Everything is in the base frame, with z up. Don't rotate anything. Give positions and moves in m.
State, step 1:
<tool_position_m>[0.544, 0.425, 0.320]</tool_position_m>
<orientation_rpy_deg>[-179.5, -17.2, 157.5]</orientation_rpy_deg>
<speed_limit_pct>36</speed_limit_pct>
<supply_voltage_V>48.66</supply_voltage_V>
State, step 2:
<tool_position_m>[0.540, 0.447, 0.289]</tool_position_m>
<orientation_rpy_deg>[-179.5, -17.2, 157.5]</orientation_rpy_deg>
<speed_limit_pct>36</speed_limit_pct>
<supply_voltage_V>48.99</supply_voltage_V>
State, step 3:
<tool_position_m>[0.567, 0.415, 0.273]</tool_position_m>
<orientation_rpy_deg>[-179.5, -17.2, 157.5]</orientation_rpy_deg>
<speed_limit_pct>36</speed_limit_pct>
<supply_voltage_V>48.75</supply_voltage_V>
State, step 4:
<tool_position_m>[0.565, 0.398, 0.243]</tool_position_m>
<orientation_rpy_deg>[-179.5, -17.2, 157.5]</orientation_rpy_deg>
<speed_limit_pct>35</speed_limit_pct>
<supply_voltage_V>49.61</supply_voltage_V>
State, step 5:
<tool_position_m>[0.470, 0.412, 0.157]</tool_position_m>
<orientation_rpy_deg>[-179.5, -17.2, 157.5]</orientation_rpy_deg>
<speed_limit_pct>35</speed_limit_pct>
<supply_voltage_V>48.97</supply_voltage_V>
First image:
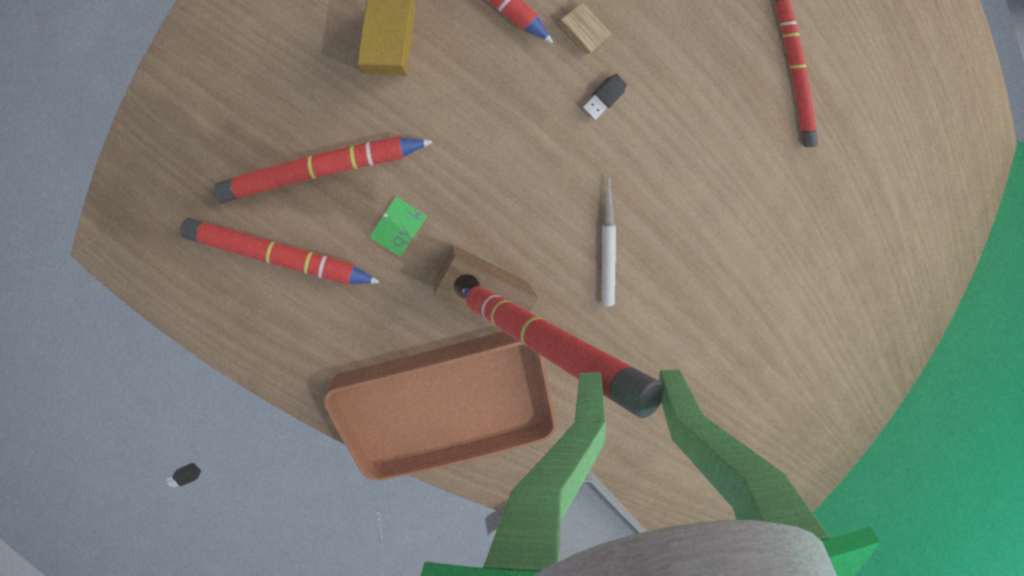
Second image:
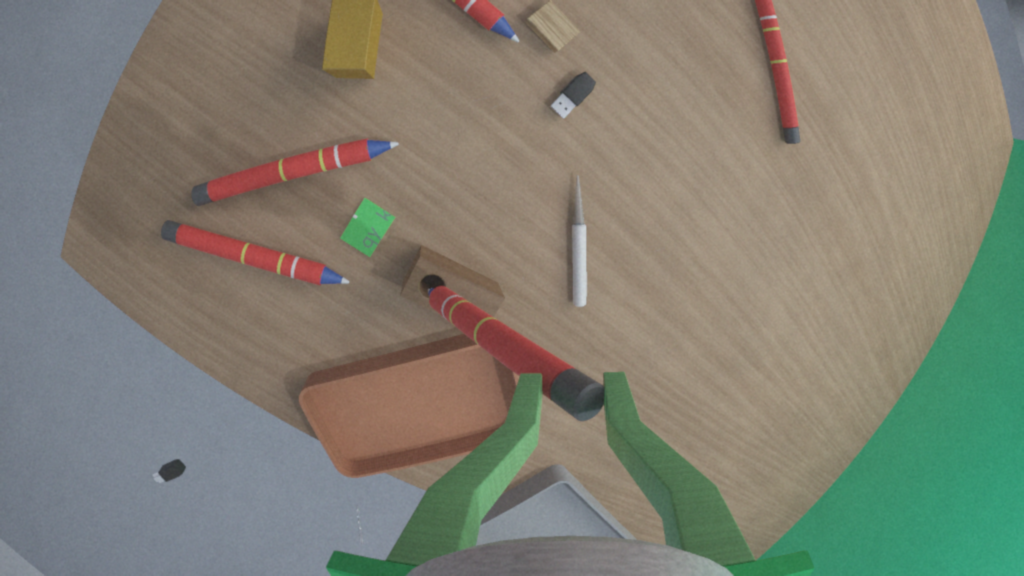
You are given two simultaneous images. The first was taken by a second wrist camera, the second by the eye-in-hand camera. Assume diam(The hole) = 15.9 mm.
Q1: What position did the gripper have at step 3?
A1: [0.567, 0.415, 0.273]
